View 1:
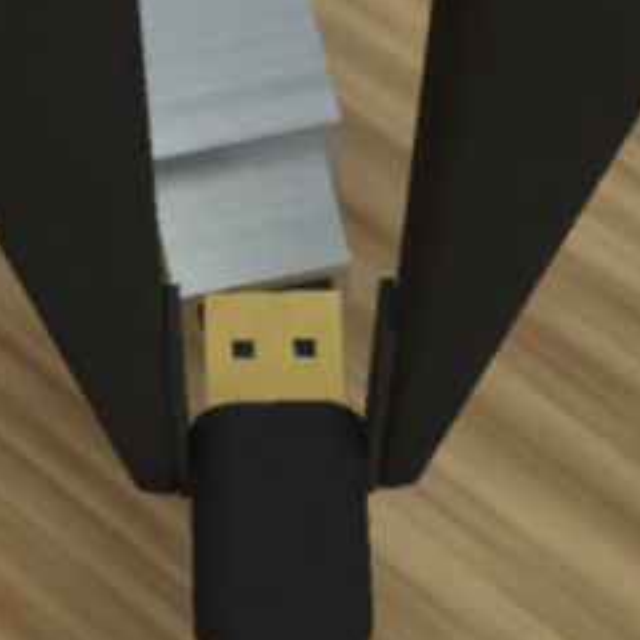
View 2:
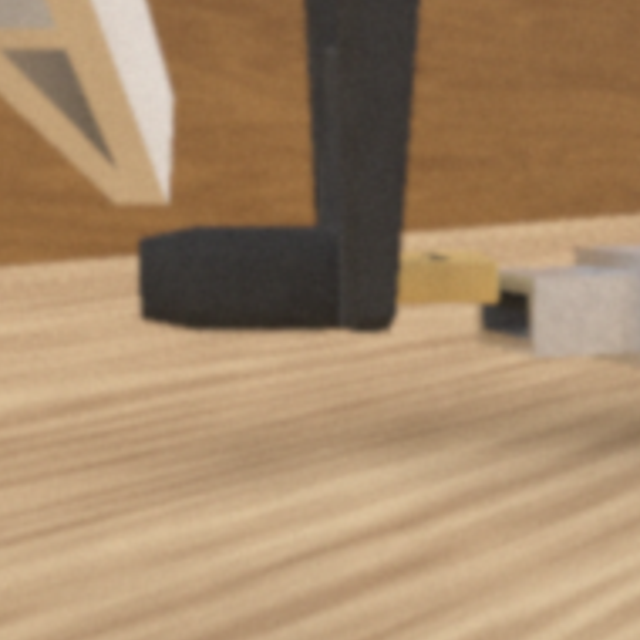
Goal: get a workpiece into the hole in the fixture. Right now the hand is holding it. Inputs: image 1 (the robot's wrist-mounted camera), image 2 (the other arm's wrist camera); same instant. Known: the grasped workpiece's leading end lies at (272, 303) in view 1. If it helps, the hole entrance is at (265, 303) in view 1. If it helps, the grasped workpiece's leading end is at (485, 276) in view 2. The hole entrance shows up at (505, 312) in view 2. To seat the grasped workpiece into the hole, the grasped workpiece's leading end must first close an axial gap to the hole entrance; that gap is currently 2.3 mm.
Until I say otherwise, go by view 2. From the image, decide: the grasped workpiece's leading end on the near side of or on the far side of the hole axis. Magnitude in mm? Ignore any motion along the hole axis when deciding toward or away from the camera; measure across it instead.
0.6 mm to the near side
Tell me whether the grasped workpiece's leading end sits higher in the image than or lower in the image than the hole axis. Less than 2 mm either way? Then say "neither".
Higher
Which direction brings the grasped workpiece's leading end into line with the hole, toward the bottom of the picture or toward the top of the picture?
Down
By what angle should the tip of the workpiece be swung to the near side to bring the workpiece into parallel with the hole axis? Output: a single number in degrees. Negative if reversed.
-10
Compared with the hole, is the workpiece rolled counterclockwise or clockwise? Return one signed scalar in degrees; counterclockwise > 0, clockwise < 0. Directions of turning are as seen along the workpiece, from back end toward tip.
-2
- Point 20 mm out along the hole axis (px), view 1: (312, 503)
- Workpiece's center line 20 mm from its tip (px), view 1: (279, 512)
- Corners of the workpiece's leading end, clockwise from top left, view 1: (203, 292), (341, 288), (339, 314), (204, 317)
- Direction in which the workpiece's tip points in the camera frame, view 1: [-0.02, -0.94, 0.33]
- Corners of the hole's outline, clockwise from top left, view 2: (482, 285), (528, 293), (529, 340), (483, 329)
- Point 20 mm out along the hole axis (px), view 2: (328, 320)
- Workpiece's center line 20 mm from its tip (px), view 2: (300, 277)
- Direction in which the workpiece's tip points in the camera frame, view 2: [0.98, -0.01, 0.18]
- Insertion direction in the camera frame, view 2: [0.94, -0.04, 0.35]
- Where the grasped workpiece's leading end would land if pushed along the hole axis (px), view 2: (505, 275)
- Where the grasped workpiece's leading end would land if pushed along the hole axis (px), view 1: (266, 280)
